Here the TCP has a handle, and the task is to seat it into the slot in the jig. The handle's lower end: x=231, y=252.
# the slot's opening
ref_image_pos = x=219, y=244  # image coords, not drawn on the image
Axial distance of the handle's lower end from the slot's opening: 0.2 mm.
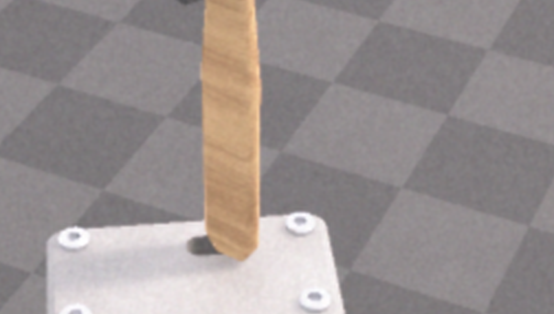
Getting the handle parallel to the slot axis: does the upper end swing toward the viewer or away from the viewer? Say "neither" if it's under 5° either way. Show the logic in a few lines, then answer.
Bottom at x=231, y=252
50 mm back along its center line: x=230, y=43
If it were straight, that would be at x=230, y=43
The difference has a component of 0.0 px toward the viewer
At about 3.23 px/mm, that's 0.0 / 3.23 = 0.0 mm
Its upper end leans asin(0.0 / 50) = 0° that way
So: neither
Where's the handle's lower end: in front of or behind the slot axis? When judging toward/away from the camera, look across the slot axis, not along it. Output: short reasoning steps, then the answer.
Bottom at x=231, y=252, slot at x=219, y=244
Gap along the axis ≈ 0.2 mm
Pushed straight in, it lands at x=231, y=252
Its miss has a component of 8.5 px toward the viewer
Scale that way ≈ 3.42 px/mm
Offset = 8.5 / 3.42 = 2.5 mm
So: in front
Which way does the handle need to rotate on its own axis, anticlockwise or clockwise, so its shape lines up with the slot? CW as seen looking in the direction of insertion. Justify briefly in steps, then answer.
Across its bottom, its midline runs from x=217, y=245 to x=246, y=259
Matched to the slot, that would run from x=214, y=253 to x=249, y=250
So it's rolled about 40° clockwise
So: anticlockwise
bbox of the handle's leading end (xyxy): [215, 243, 248, 261]
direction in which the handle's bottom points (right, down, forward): [-0.01, 0.79, 0.61]
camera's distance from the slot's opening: 31.5 cm
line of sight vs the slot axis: 48°
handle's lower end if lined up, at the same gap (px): x=219, y=243
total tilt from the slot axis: 0°
